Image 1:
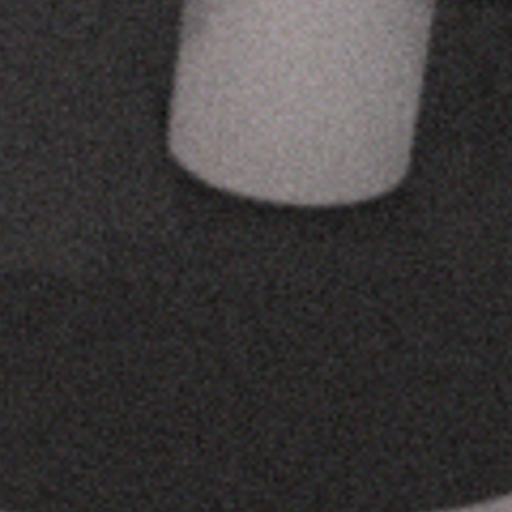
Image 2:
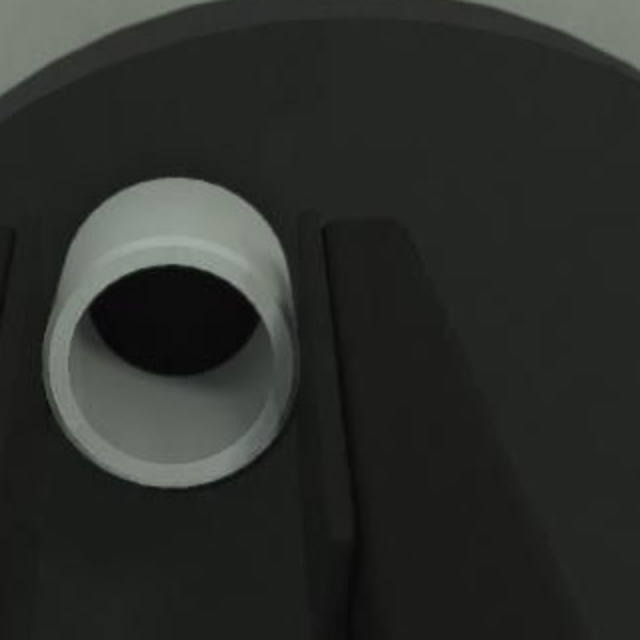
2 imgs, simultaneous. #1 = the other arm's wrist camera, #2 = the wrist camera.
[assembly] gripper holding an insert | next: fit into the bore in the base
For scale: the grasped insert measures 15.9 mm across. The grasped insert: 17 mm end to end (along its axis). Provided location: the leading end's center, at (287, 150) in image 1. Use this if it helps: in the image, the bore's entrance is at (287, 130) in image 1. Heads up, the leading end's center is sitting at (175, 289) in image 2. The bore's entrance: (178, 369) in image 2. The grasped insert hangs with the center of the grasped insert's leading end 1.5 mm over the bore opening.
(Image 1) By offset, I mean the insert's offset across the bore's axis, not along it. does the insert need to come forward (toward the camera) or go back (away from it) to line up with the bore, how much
back, 6.2 mm
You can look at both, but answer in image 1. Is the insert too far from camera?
No
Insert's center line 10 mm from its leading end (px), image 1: (306, 13)
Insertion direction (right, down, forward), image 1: [-0.03, 0.87, 0.49]
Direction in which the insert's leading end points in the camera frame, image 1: [-0.03, 0.87, 0.49]
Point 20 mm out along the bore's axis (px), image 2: (173, 471)
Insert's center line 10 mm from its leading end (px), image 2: (173, 331)
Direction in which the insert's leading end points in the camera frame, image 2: [0.00, -0.12, 0.99]
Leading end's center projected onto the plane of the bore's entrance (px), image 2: (176, 284)
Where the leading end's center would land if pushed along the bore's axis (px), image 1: (284, 169)
